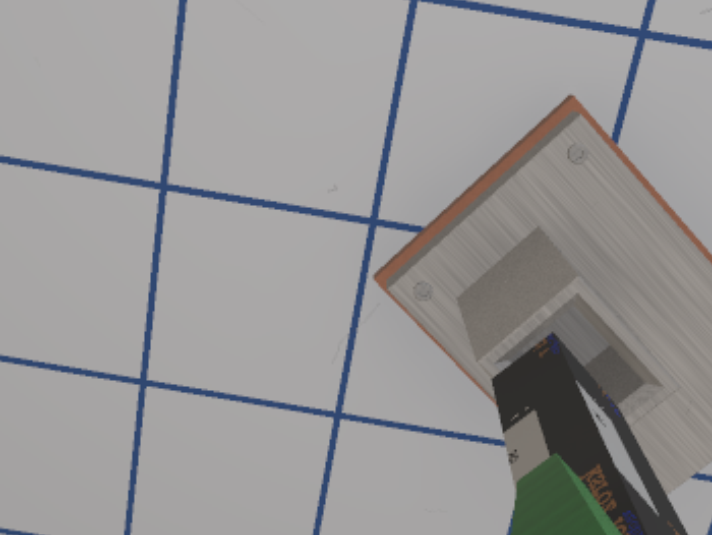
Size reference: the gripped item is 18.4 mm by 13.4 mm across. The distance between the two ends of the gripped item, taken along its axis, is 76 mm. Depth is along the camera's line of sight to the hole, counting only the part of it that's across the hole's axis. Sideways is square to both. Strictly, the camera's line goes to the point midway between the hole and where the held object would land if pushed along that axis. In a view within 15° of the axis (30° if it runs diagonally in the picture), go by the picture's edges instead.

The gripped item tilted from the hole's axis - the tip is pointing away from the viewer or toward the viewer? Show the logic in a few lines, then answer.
If it were straight, the gripped item would be seen about 24° from end-on
It's seen about 22° from end-on
Its tail end leans 24 - 22 = 2° toward the viewer, so its tip points away from the viewer
Answer: away

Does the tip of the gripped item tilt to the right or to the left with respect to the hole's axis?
right

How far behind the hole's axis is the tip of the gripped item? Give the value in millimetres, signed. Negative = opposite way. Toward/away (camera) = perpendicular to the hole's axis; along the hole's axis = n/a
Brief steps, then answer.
Tip at (555, 393), hole at (579, 375)
Gap along the axis ≈ 1.8 mm
Pushed straight in, it lands at (553, 389)
Its miss has a component of 1.1 px away from the viewer
Scale that way ≈ 5.25 px/mm
Offset = 1.1 / 5.25 = 0.2 mm
Answer: 0.2

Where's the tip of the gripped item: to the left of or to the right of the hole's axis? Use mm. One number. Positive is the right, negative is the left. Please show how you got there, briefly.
Tip at (555, 393), hole at (579, 375)
Gap along the axis ≈ 1.8 mm
Pushed straight in, it lands at (553, 389)
Its miss has a component of 29.5 px to the left
Scale that way ≈ 5.83 px/mm
Offset = 29.5 / 5.83 = 5.1 mm
Answer: -5.1

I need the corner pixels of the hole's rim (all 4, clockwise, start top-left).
(509, 364), (576, 308), (648, 387), (581, 439)

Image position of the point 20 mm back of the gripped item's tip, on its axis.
(572, 438)

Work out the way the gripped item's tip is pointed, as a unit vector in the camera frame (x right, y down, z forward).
[0.11, -0.32, 0.94]

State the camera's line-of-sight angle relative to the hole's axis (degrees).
24

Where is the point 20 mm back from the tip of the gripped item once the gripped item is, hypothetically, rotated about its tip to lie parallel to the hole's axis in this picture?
(578, 440)

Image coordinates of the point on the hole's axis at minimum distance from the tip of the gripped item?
(581, 379)
